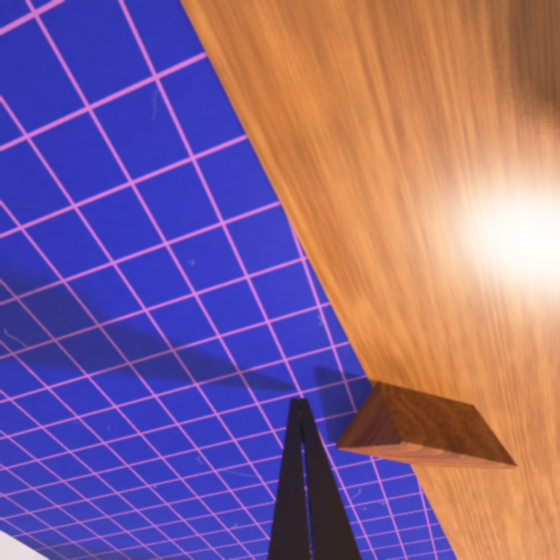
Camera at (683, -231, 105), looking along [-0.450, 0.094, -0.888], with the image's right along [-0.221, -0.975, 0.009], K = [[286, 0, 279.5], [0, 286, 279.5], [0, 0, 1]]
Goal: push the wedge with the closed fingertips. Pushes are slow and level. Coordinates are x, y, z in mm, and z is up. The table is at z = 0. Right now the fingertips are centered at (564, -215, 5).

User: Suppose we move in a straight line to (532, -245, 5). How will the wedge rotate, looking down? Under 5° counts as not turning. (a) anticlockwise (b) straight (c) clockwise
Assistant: a
